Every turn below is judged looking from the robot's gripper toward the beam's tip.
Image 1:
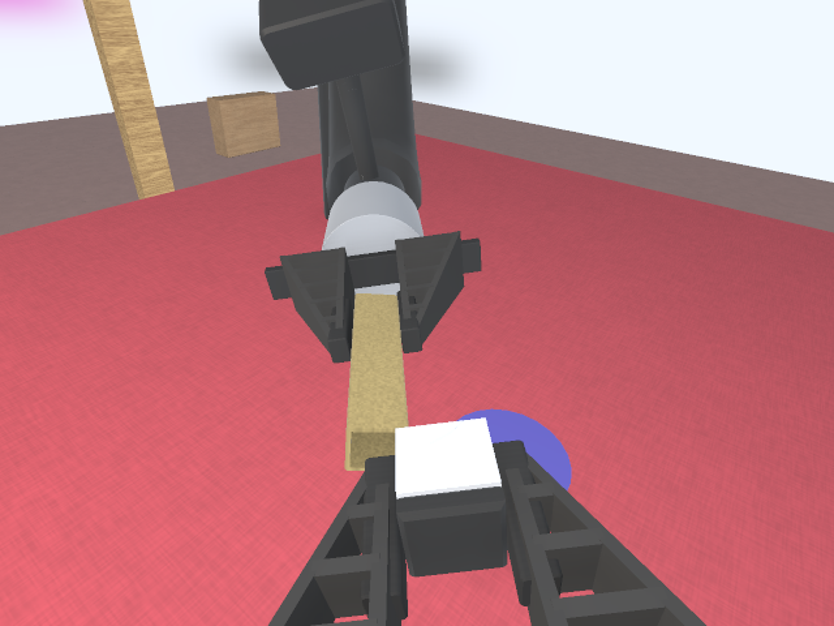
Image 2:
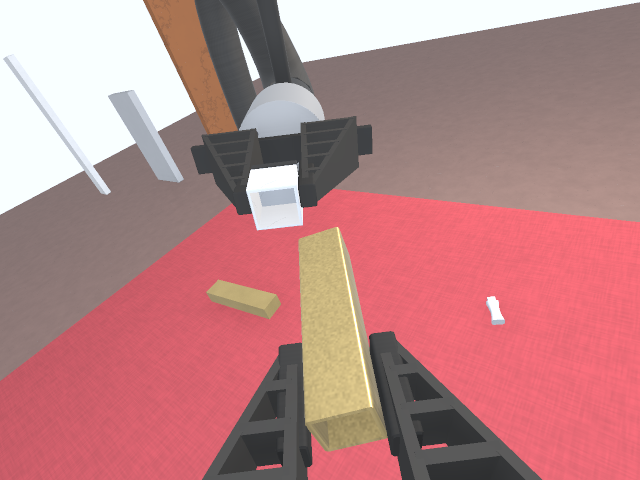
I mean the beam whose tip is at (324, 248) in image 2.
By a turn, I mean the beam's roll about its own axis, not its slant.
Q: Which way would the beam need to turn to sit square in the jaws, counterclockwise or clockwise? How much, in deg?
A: Clockwise, 13°
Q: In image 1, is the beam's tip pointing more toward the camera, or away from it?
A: Toward
